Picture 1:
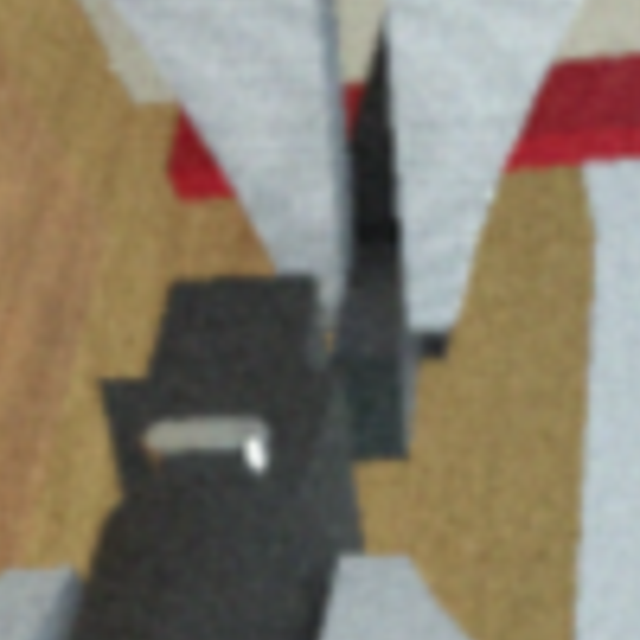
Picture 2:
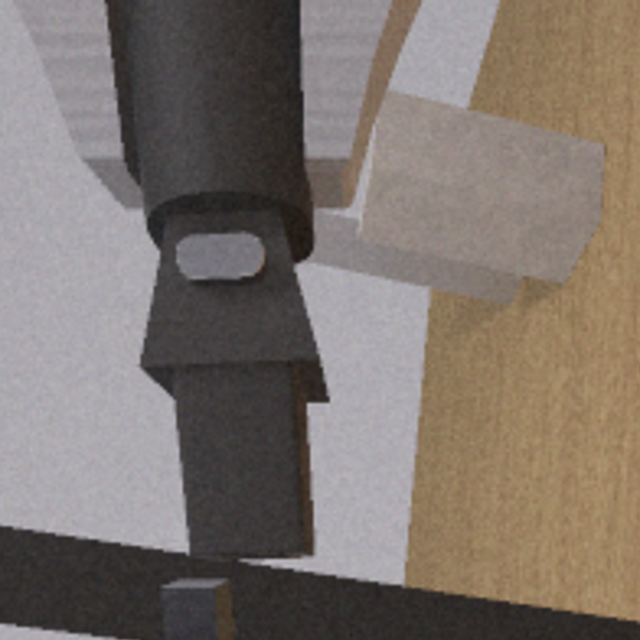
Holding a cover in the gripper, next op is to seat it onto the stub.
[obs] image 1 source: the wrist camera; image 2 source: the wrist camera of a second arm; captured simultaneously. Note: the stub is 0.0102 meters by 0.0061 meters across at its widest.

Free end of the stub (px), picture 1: (369,410)
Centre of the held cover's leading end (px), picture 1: (258,363)
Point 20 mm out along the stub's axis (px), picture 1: (350,524)
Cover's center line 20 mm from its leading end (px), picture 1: (237,498)
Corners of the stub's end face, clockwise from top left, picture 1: (327,356), (398,354), (409,461), (340,463)
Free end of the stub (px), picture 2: (197,583)
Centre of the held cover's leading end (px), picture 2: (258,557)
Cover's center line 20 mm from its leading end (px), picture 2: (242,359)
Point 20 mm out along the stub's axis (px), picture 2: (183,399)
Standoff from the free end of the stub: 0.33 cm
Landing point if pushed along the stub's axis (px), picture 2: (259,588)
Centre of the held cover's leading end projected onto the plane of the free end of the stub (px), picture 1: (263,347)
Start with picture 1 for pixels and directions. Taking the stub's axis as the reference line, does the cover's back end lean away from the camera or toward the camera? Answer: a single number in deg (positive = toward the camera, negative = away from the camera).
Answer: -4
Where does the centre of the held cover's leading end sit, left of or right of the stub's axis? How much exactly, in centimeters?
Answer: 0.99 cm left
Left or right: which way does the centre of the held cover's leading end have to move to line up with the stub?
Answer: Right
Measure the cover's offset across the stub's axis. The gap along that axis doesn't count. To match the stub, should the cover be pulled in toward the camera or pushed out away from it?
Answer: Pushed out
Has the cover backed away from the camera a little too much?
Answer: No
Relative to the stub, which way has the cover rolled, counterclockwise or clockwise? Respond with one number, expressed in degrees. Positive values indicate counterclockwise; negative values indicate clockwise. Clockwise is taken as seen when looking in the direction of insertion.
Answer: 0
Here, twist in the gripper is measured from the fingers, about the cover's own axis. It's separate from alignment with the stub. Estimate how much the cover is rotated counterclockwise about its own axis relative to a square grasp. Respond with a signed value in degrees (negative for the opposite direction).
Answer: 0
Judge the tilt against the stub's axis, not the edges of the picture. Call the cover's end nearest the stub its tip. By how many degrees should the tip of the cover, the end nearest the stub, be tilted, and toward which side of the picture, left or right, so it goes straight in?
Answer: 4° to the right
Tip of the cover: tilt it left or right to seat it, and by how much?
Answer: Right by 4°
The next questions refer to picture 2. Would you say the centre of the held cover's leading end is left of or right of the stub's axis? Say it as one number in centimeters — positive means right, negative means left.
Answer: 0.71
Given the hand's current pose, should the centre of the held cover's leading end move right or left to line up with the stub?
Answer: Left
